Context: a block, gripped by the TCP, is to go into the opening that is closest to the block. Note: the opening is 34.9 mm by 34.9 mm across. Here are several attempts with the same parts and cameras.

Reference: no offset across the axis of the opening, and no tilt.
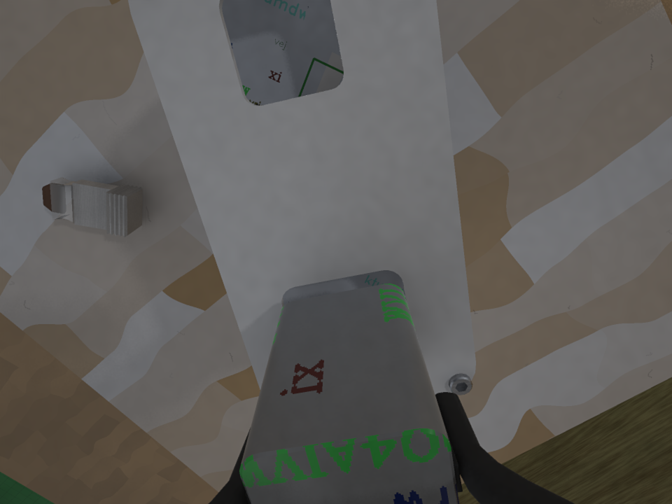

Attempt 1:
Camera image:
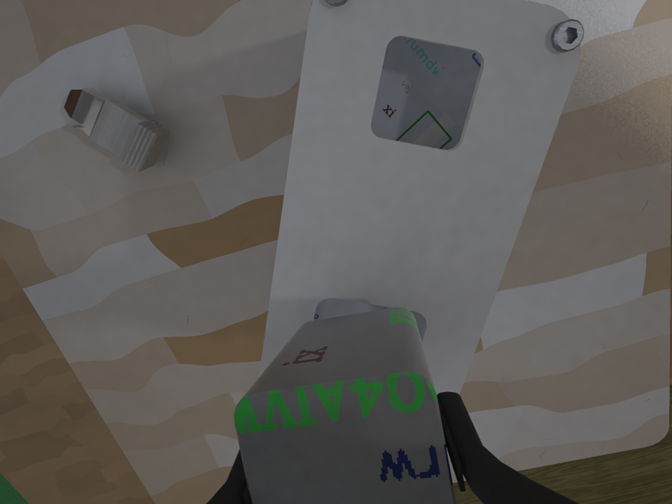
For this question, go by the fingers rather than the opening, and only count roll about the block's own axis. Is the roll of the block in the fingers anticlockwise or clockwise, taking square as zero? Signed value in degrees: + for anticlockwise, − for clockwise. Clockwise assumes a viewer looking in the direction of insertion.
0

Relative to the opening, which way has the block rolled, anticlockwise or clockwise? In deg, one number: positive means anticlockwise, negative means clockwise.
22

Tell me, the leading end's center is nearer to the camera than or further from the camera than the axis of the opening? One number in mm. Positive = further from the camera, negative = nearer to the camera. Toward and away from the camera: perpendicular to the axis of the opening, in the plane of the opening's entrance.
-4.4

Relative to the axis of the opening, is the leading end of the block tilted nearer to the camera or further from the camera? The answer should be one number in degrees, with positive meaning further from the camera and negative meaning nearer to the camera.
18

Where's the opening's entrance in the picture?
(363, 352)

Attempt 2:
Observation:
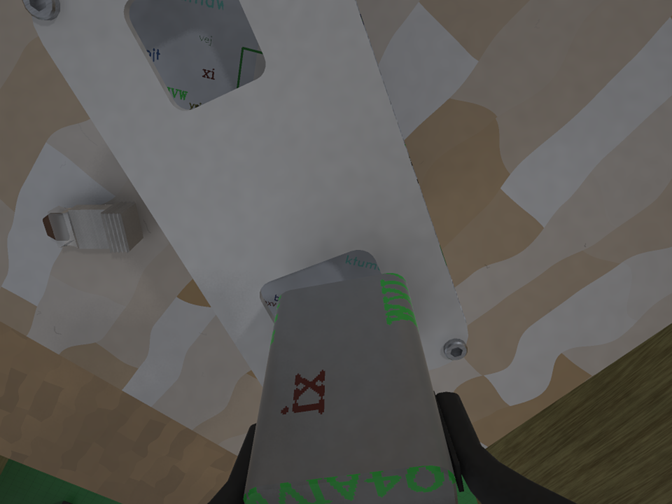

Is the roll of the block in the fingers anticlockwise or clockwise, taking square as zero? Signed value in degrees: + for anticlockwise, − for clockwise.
0

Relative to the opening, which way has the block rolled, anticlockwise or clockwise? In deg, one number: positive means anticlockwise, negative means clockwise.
-11

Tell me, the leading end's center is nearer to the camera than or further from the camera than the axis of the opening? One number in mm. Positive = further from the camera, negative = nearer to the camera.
-1.1

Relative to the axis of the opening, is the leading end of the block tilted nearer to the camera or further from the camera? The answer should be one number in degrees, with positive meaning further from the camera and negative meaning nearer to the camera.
-7

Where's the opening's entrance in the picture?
(334, 315)

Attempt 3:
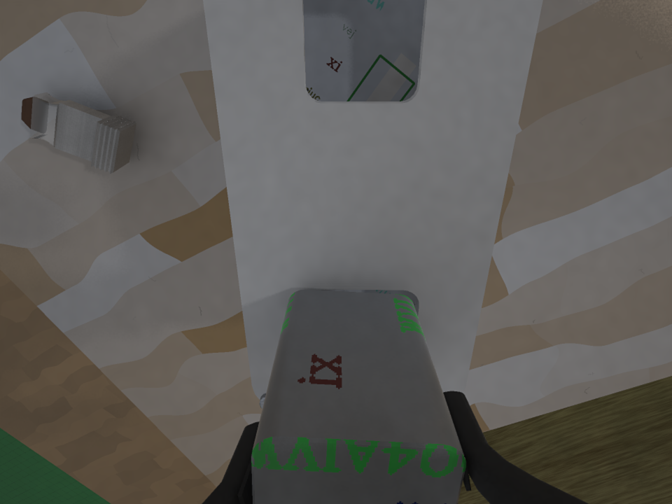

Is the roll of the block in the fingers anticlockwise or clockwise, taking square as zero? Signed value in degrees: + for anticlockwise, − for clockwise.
-15

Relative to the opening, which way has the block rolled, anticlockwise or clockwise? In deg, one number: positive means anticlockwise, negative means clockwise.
-3

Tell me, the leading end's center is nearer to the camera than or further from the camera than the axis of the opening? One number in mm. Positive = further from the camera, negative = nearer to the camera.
-2.5

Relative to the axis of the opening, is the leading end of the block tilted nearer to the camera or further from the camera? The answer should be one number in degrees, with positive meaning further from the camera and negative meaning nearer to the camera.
6

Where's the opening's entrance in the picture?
(354, 340)

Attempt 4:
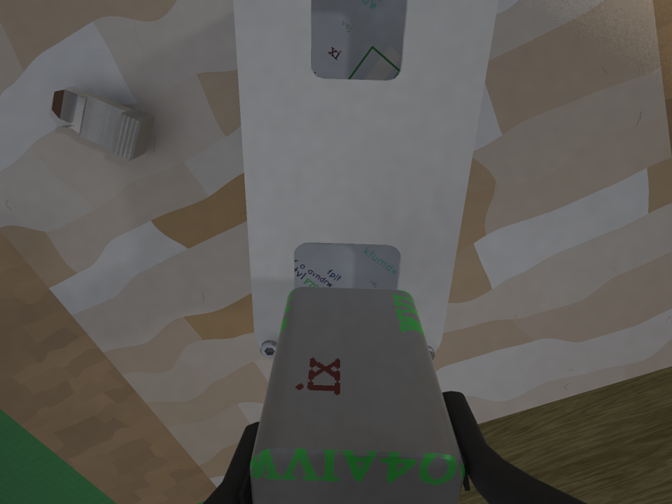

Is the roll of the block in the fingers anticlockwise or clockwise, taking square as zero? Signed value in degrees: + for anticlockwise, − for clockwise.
-14

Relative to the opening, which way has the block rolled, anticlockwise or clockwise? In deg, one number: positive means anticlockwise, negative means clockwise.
0

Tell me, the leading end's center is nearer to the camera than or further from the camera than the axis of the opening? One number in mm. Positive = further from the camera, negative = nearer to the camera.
-0.3

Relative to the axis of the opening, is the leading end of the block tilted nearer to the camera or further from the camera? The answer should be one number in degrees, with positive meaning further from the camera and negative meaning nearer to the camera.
0

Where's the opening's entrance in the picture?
(345, 291)

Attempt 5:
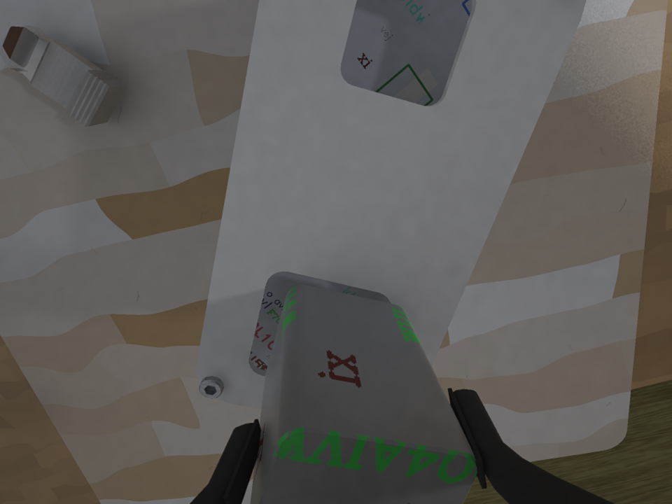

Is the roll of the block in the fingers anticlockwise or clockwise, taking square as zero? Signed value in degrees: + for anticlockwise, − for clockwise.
-28

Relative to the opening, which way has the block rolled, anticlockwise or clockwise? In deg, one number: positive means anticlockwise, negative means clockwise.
-1

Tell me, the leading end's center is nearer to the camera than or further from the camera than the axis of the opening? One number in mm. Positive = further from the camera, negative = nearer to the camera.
1.9

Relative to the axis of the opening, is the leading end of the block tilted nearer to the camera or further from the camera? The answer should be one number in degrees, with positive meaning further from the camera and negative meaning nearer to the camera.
2

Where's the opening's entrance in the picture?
(318, 335)

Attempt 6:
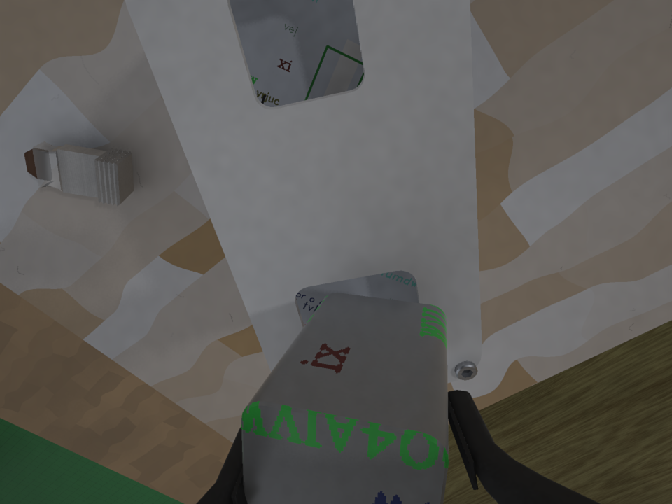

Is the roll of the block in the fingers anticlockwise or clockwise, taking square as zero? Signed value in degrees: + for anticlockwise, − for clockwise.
-14

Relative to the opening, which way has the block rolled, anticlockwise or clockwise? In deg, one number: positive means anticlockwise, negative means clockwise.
-12

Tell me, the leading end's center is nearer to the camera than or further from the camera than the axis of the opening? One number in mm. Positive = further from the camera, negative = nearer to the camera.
1.5

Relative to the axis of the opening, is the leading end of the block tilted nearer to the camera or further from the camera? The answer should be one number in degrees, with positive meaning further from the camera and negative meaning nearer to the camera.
17

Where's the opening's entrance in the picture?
(362, 326)
